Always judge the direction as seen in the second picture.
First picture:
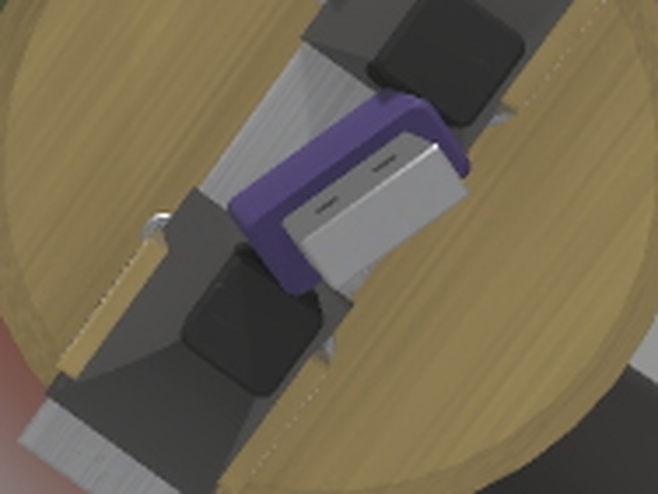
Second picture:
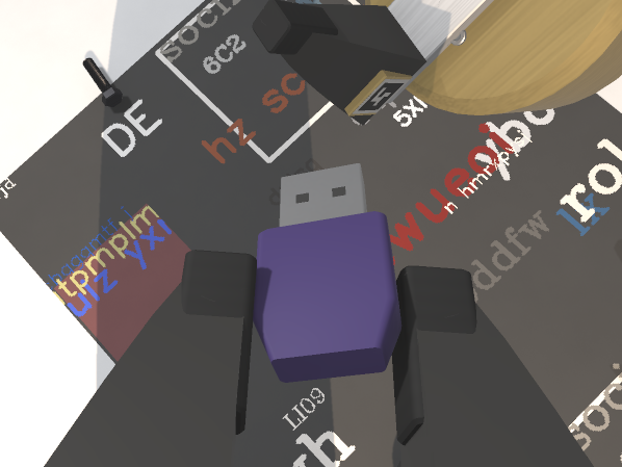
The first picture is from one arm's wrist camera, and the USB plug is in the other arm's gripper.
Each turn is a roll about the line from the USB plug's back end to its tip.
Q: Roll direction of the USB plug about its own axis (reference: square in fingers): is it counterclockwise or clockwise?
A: Counterclockwise
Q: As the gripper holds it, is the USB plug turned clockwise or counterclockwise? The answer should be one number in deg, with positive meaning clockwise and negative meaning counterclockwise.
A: -19
